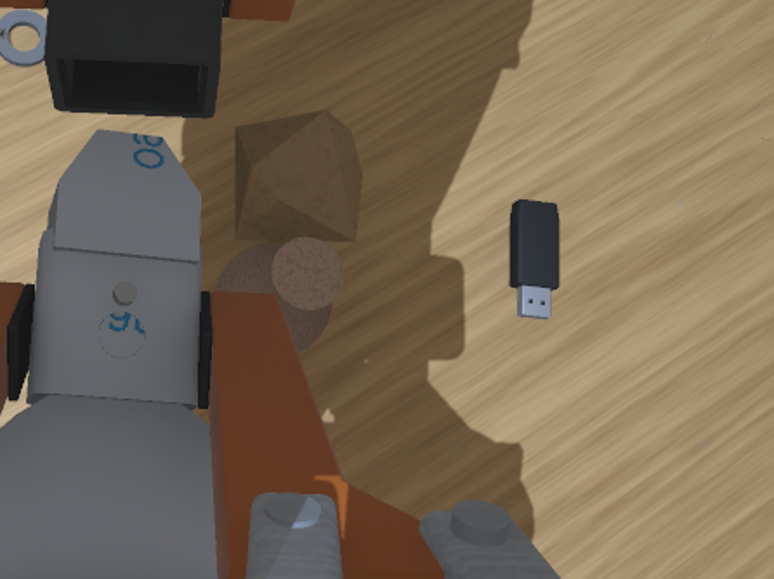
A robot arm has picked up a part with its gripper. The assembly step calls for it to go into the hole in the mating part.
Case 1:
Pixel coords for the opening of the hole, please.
(133, 87)

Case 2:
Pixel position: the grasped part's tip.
(126, 141)

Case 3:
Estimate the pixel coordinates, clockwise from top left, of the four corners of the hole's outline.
(63, 61), (201, 68), (197, 110), (70, 105)

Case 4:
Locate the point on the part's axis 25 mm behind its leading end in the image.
(116, 315)

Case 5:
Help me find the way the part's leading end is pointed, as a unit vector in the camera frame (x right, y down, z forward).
[0.04, -0.96, 0.29]

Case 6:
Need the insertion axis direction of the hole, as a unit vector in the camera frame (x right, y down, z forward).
[0.04, -0.96, 0.29]

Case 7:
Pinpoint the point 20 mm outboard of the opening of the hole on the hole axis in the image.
(126, 216)

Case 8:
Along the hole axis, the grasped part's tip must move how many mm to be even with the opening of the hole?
10.7 mm

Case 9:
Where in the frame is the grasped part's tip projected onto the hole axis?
(129, 155)

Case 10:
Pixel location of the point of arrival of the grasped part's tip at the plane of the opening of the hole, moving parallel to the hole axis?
(130, 72)

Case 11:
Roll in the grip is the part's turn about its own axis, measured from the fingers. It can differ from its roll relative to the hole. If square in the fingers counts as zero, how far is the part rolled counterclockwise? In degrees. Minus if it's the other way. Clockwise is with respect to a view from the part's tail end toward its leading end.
-11.3

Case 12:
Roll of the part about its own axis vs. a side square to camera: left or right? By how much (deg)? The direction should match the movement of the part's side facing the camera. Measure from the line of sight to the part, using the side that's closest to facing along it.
8.5° right

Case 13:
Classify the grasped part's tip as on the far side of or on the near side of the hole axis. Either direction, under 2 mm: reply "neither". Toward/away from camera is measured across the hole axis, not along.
Near side

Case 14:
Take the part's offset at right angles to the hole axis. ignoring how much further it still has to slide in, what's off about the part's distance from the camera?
it's too close

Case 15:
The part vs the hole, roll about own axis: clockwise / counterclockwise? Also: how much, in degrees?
11.3° clockwise

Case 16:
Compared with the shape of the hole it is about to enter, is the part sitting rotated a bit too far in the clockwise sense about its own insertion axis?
Yes
